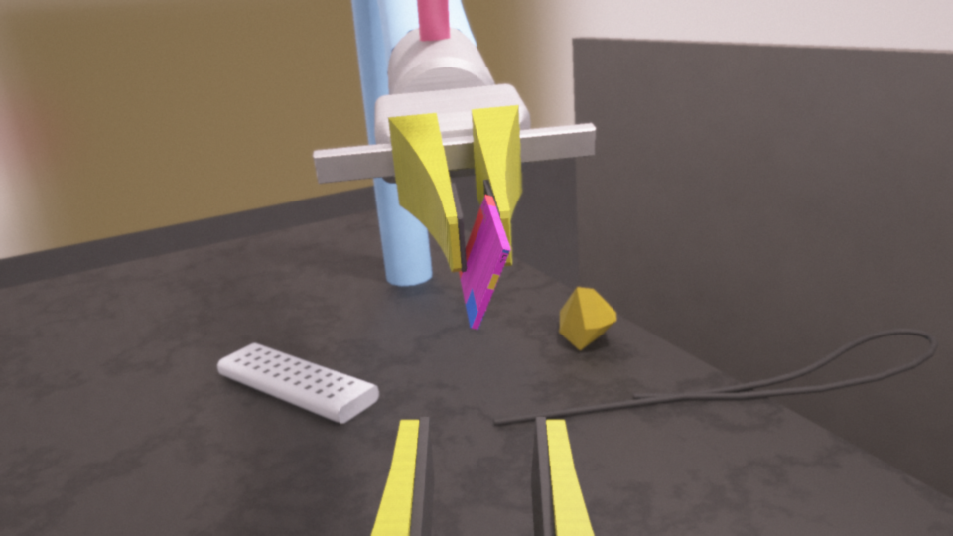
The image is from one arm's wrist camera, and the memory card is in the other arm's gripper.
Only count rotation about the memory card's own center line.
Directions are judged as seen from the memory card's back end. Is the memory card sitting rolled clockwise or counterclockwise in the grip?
Counterclockwise
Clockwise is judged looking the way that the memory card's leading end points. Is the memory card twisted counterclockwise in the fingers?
Yes
